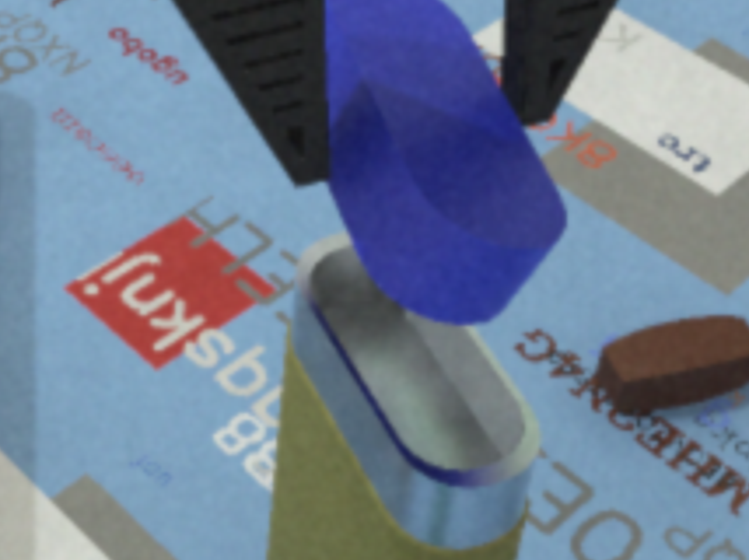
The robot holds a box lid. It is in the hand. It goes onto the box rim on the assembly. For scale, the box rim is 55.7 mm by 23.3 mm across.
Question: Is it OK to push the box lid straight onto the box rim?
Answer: No. Tilt the box lid's upper end 21 degrees left and 4 degrees towards the camera, pivoting on its leading end. Turn it 5 degrees counterclockwise, as seen from its upper end. Move the box lid 7.4 mm right and 12.2 mm towards the camera. Then guide it straight on.

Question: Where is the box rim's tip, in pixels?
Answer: (412, 348)

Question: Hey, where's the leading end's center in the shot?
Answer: (390, 176)

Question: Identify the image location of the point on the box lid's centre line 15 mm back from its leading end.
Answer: (435, 110)

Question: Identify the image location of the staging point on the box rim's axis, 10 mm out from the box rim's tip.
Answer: (419, 306)

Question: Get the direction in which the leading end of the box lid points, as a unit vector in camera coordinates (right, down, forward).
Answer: [-0.41, 0.72, 0.56]

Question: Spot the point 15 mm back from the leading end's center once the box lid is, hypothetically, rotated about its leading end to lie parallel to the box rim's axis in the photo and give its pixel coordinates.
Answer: (400, 104)

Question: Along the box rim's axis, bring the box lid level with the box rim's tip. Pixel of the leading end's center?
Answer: (375, 287)

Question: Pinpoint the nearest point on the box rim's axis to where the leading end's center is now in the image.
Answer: (430, 237)
